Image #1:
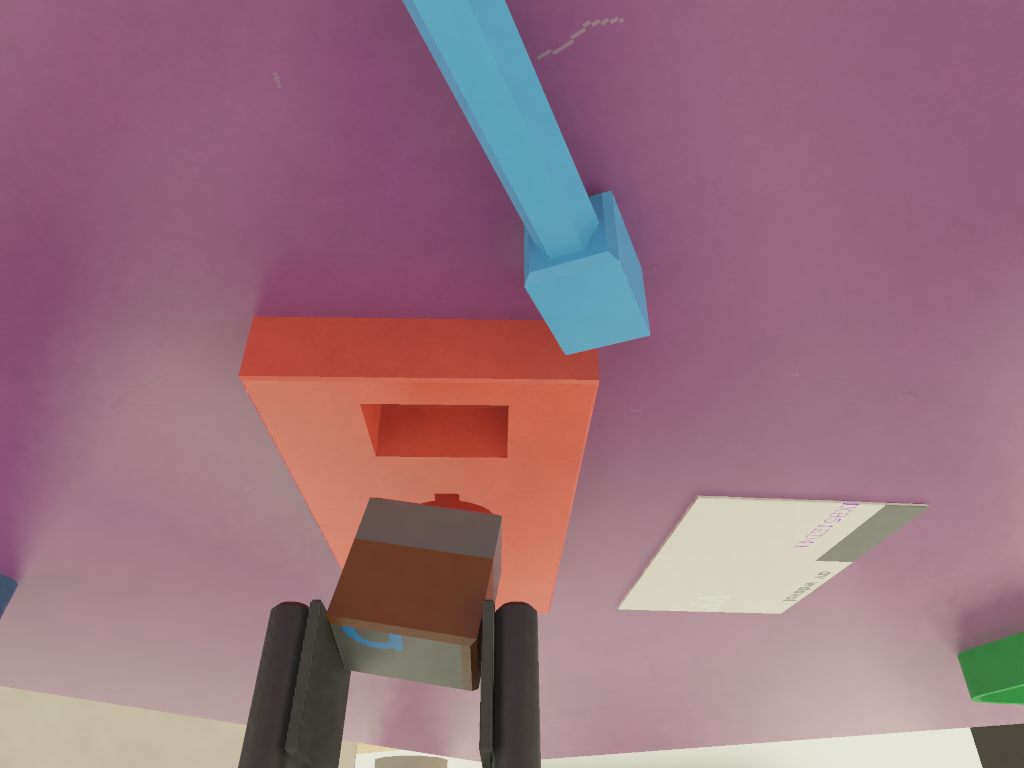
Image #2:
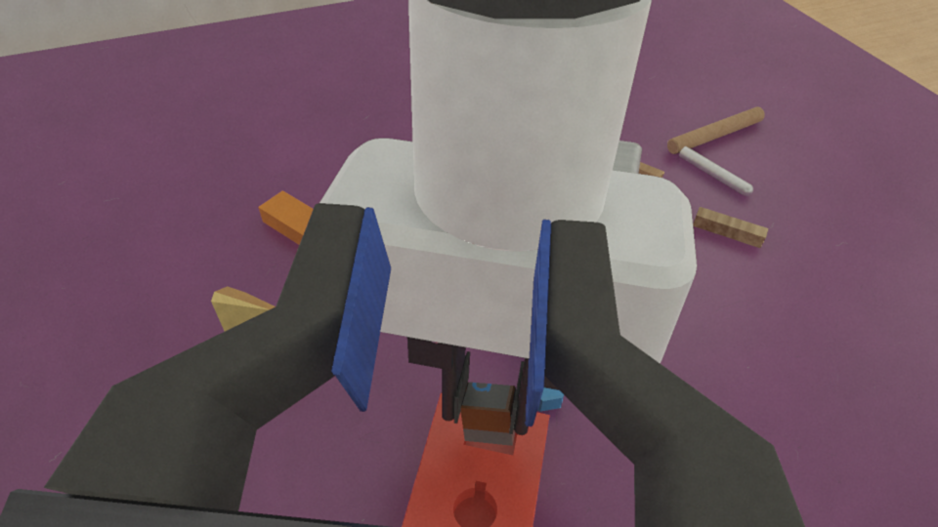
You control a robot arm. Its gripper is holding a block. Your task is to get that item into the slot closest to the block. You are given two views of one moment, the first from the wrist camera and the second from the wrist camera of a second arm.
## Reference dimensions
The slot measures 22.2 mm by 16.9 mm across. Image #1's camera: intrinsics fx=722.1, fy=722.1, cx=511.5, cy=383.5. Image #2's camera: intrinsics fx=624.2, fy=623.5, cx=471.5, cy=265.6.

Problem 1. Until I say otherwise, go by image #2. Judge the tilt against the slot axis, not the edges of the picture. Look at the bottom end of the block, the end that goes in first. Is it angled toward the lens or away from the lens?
toward
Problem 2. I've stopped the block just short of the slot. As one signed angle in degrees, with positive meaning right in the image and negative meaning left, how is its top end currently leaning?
-8°
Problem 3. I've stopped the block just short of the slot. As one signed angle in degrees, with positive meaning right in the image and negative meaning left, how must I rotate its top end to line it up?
8°
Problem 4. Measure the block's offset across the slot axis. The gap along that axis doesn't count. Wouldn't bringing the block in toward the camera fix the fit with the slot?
No
